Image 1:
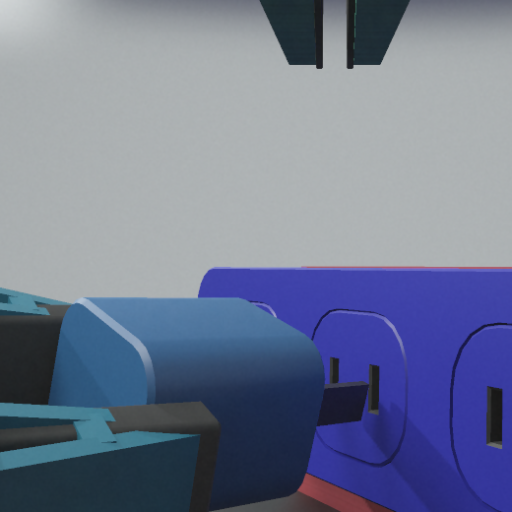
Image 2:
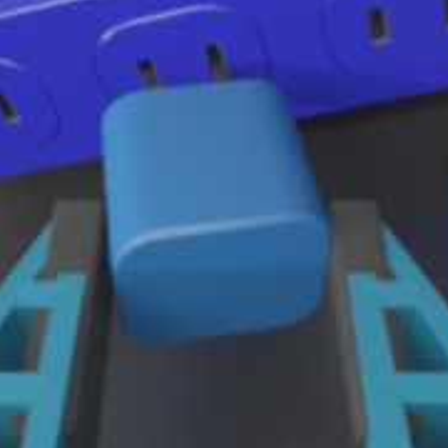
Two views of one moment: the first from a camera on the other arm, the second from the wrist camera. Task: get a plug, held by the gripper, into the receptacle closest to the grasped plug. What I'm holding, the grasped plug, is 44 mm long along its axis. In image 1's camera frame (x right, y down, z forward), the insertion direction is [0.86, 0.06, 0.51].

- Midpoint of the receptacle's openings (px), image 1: [353, 384]
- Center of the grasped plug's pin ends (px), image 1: [339, 385]
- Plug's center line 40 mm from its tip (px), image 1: [120, 404]
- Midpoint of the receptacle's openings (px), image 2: [182, 68]
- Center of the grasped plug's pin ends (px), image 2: [183, 79]
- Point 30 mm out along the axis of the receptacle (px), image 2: [176, 199]
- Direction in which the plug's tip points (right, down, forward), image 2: [-0.16, -0.64, 0.75]
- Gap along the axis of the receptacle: 2.9 mm
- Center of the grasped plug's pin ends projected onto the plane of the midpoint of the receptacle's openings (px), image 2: [184, 68]
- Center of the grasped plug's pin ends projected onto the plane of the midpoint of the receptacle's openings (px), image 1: [353, 384]

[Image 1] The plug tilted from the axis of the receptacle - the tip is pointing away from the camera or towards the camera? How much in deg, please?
Away, 9 deg

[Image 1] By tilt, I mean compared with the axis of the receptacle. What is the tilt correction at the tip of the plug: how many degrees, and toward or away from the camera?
9° toward the camera

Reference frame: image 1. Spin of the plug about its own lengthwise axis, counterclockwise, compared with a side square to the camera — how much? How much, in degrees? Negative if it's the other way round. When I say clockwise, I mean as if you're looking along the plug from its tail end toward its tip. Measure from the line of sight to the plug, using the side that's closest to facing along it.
-26

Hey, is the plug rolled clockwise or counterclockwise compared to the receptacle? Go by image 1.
Clockwise

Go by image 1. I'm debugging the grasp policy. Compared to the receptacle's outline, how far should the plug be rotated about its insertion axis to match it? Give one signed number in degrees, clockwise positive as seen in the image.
-16°

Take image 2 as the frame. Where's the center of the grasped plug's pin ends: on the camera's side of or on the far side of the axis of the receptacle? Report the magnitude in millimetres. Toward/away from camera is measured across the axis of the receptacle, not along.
Camera's side, 0.1 mm
